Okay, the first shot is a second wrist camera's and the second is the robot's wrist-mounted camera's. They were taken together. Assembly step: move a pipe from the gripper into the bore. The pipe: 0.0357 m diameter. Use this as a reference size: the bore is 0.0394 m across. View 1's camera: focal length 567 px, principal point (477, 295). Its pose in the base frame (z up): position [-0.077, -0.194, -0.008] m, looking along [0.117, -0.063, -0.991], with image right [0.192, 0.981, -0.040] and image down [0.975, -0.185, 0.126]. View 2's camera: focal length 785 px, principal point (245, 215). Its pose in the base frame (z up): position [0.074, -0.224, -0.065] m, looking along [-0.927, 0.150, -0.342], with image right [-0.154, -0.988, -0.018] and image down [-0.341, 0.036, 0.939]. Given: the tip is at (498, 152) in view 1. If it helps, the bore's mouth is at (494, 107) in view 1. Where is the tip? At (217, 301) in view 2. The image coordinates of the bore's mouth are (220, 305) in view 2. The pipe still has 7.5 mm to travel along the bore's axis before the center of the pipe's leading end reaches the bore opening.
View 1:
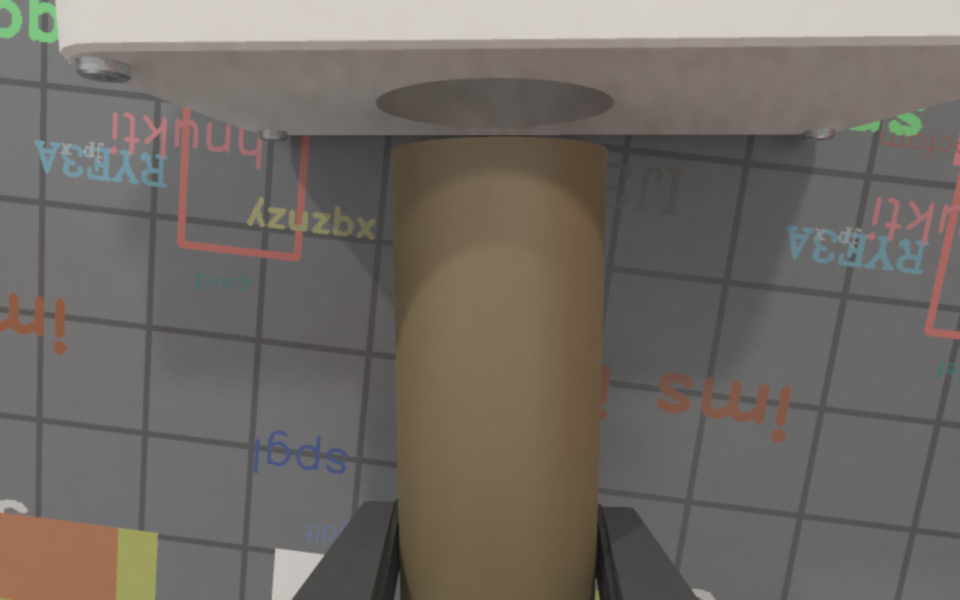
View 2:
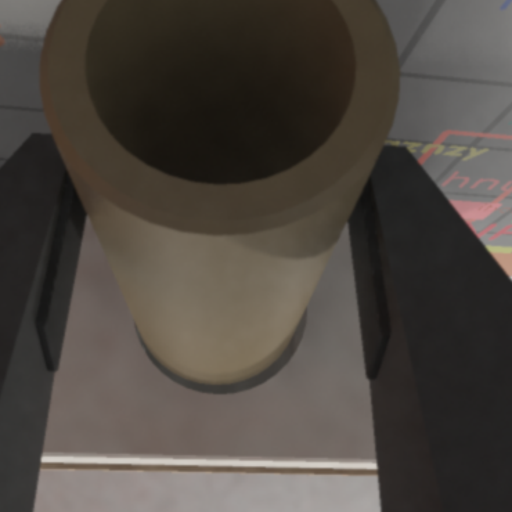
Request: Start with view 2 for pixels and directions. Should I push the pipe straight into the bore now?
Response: Yes. It's lined up and straight, so push it straight in.
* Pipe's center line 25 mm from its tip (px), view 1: (498, 300)
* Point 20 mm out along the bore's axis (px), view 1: (493, 227)
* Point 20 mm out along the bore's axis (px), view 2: (221, 282)
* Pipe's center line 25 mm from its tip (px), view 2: (217, 269)
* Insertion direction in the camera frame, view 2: [-0.04, 0.34, 0.94]
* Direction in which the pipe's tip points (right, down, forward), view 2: [-0.04, 0.34, 0.94]
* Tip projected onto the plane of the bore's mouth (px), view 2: (216, 309)
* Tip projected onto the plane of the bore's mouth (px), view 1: (499, 106)
